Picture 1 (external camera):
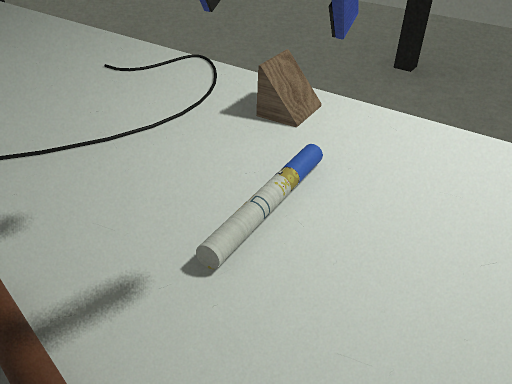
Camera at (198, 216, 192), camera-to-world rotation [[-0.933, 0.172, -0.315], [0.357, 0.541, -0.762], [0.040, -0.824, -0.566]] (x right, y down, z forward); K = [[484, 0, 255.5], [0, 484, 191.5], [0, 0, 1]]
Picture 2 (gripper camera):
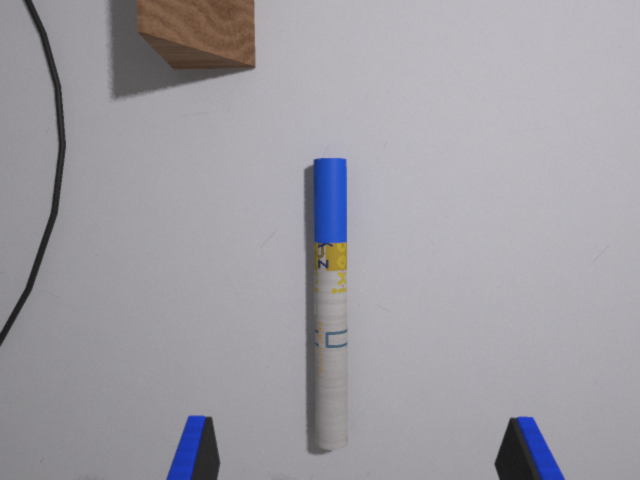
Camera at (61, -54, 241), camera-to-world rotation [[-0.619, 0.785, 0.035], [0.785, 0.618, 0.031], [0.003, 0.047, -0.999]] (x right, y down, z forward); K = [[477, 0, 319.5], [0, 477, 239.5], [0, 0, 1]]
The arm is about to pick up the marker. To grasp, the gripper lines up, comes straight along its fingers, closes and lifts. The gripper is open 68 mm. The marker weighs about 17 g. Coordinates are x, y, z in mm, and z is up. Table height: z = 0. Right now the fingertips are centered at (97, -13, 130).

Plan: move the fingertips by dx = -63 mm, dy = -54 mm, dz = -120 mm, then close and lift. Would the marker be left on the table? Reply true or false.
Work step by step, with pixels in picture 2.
Open fingertips: (260, 155) and (401, 156)
Their height above the table: 10 mm
Way in: clear.
The fingers overlap it by 12 mm from their tips.
Width at the pads: 15 mm
Once gripped, the pads press on it head-on.
Weight: about 17 g
Center of mass: (330, 302)
The pads can hold that.
Answer: false

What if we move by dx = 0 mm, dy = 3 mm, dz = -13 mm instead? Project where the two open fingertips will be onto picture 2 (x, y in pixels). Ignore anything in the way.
(236, 424) and (491, 425)

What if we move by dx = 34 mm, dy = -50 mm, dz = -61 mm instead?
(86, 351) and (272, 352)

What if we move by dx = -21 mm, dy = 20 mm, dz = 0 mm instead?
(336, 420) and (621, 421)

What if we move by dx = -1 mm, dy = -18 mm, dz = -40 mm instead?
(201, 344) and (412, 345)

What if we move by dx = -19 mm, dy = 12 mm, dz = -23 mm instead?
(307, 378) and (544, 379)
